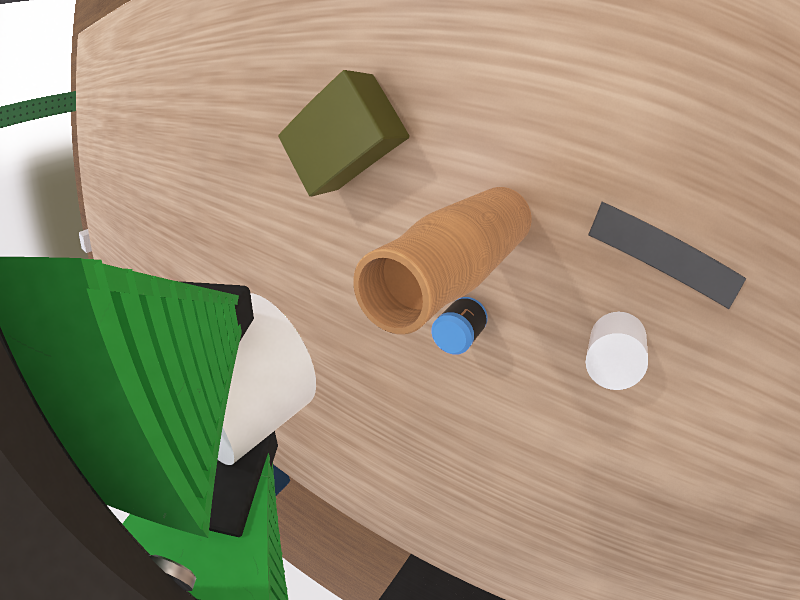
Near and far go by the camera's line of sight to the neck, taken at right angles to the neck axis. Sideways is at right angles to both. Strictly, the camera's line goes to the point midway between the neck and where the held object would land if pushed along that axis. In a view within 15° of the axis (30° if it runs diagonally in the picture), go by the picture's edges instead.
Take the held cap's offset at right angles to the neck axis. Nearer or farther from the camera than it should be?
farther
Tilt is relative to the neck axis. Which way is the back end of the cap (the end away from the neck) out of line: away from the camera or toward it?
Away from the camera
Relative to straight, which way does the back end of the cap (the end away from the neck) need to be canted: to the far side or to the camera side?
Camera side
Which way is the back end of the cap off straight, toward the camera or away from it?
Away from the camera, by 3.2°.
